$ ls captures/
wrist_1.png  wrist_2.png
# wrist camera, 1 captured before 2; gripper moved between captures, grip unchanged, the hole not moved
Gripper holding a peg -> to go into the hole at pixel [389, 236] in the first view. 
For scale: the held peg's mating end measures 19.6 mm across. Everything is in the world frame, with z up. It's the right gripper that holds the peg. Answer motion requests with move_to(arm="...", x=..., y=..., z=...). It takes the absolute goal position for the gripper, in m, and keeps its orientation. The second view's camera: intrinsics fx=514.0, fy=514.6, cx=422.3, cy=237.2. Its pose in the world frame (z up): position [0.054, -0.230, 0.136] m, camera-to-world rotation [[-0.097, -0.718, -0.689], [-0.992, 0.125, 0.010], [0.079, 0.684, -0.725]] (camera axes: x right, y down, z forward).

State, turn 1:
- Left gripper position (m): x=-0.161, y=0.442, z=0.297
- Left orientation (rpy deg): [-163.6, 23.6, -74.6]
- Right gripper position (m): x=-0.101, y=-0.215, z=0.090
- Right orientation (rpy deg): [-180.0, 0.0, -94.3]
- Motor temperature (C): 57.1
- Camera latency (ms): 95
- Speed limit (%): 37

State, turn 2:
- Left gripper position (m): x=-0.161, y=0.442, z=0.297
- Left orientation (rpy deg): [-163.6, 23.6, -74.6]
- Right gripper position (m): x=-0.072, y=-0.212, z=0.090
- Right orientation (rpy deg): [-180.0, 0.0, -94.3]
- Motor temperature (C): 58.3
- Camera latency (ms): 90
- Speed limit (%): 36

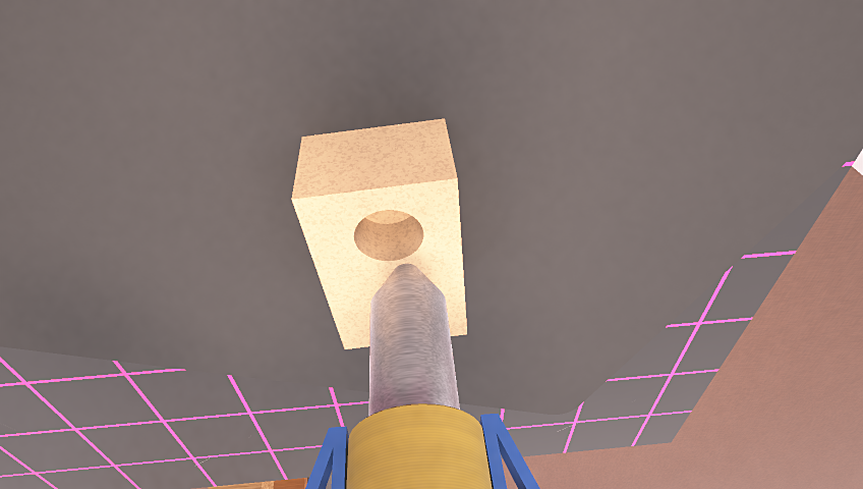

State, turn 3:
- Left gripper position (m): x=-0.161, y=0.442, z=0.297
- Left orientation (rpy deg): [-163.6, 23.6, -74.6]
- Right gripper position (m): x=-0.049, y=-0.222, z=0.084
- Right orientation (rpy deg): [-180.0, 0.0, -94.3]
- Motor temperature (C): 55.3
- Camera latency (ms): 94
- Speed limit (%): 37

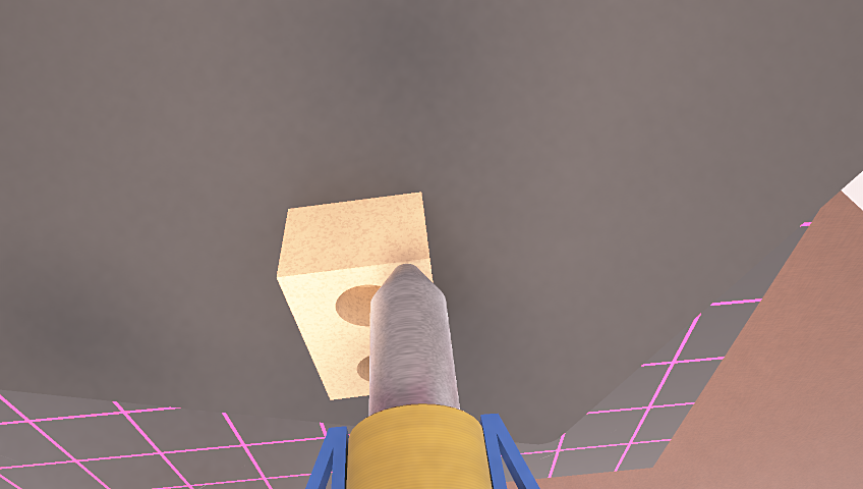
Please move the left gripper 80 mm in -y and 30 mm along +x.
move_to(arm="left", x=-0.131, y=0.362, z=0.297)
